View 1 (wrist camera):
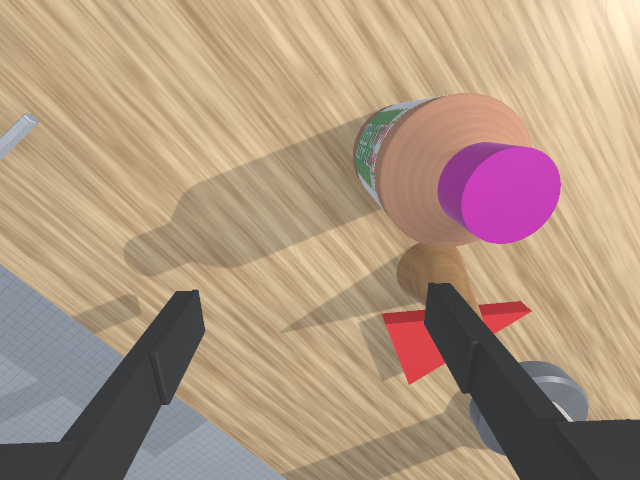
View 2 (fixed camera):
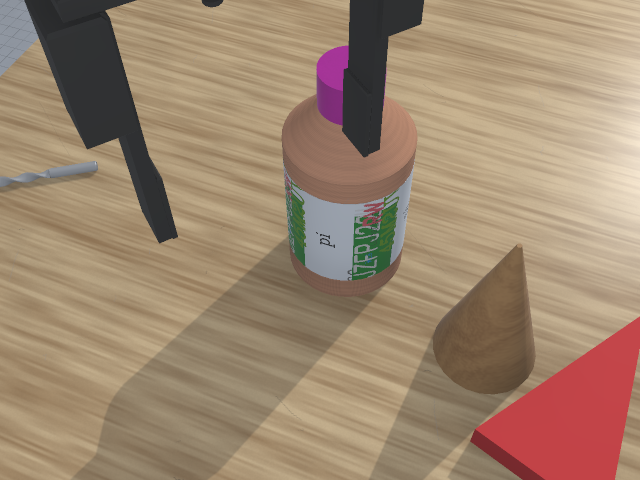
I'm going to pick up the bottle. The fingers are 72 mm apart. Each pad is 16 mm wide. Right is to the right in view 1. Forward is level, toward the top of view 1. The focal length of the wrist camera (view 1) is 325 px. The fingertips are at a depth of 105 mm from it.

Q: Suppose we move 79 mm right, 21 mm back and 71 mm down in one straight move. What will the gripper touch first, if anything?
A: Nothing

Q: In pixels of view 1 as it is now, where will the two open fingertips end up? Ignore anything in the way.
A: (390, 270) and (518, 266)

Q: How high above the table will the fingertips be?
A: 49 mm
